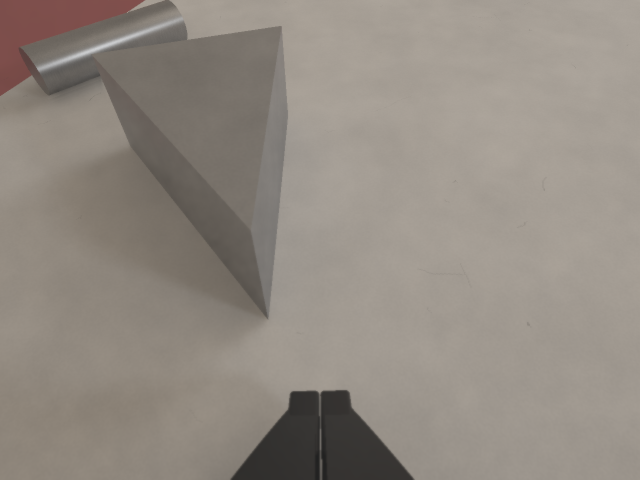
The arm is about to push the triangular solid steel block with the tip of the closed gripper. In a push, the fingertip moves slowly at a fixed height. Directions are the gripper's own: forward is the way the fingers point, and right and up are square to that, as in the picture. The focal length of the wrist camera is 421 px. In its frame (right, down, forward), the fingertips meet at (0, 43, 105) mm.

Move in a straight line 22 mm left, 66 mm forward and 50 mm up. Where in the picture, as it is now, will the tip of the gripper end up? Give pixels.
(258, 188)

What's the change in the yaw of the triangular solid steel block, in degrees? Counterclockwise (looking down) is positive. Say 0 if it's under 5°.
-15

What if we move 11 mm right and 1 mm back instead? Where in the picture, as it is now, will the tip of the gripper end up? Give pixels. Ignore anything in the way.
(363, 415)

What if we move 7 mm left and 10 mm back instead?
(291, 441)

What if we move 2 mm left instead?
(313, 413)

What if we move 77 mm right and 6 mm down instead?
(621, 428)

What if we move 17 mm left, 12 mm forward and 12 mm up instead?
(256, 347)
